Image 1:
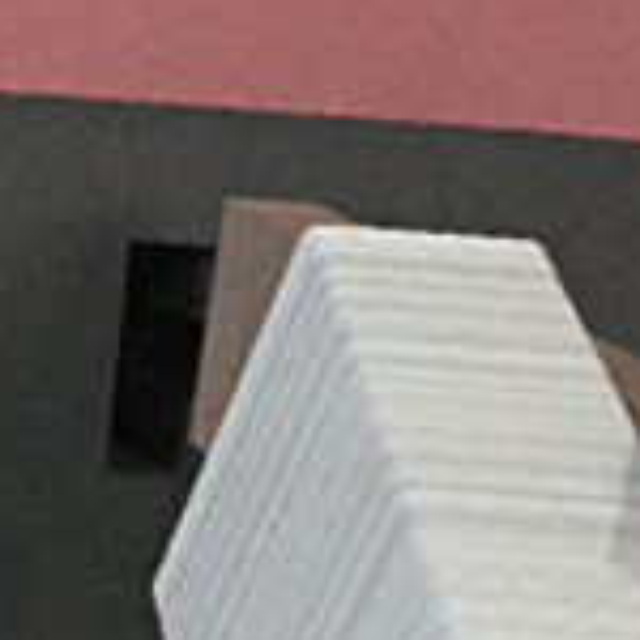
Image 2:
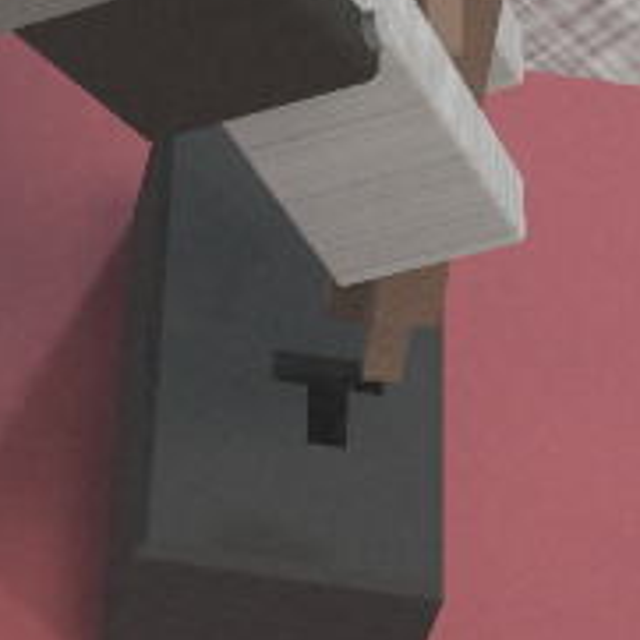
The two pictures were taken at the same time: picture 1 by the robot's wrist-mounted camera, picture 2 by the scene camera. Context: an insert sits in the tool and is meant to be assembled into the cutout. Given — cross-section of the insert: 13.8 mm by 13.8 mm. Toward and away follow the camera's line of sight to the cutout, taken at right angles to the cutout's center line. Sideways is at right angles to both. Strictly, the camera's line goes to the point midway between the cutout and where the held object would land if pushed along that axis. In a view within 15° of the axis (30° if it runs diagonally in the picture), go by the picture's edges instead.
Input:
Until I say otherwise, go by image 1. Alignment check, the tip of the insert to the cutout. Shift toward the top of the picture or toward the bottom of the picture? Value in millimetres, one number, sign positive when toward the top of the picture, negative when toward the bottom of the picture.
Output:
-3.8
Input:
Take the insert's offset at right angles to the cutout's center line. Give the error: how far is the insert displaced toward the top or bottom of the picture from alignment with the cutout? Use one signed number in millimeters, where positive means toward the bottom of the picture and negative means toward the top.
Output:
-3.8 mm
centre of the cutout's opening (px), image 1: (241, 367)
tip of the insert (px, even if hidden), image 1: (335, 328)
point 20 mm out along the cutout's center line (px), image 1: (380, 416)
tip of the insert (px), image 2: (381, 341)
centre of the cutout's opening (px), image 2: (327, 400)
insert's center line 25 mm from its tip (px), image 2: (405, 207)
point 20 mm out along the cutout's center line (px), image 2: (361, 302)
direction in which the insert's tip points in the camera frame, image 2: [0.03, 0.64, 0.77]
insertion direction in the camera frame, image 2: [-0.07, 0.61, 0.79]
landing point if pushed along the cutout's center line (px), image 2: (358, 404)
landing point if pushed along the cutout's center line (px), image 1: (247, 302)
